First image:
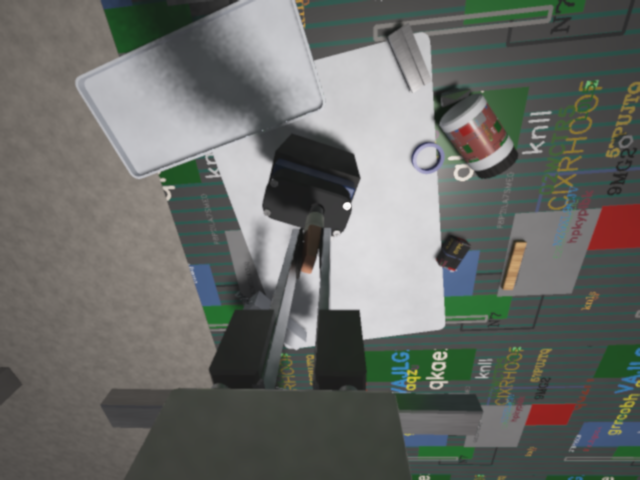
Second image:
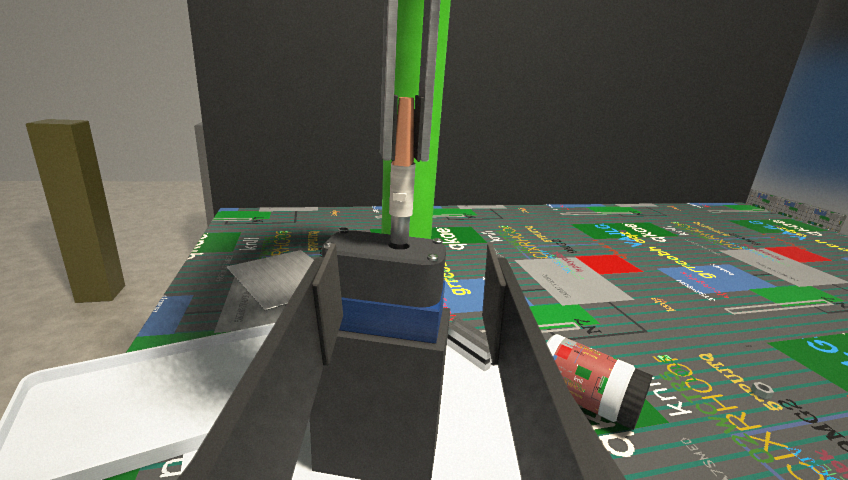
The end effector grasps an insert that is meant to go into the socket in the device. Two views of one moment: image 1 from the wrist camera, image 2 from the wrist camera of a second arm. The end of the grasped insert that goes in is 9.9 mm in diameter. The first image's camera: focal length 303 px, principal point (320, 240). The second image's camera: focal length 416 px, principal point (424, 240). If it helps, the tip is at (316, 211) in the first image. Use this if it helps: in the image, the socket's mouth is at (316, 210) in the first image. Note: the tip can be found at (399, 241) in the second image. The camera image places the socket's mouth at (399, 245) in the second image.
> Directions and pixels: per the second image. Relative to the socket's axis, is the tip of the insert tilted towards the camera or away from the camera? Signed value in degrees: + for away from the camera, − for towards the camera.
0
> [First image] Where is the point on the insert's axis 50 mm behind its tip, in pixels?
(311, 243)
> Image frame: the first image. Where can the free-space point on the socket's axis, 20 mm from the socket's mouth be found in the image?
(315, 221)
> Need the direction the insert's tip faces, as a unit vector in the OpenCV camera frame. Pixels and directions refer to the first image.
[0.04, -0.46, 0.89]
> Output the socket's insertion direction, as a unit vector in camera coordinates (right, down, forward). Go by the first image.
[0.05, -0.46, 0.89]
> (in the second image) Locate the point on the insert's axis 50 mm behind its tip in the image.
(404, 147)
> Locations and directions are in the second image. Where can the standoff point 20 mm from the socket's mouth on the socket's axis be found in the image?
(400, 210)
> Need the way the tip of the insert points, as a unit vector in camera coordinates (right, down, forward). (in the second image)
[-0.07, 0.93, 0.36]
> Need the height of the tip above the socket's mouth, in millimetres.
2.4 mm
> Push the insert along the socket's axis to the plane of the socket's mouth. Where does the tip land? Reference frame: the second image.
(399, 245)
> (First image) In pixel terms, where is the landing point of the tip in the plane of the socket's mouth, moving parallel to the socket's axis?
(316, 210)
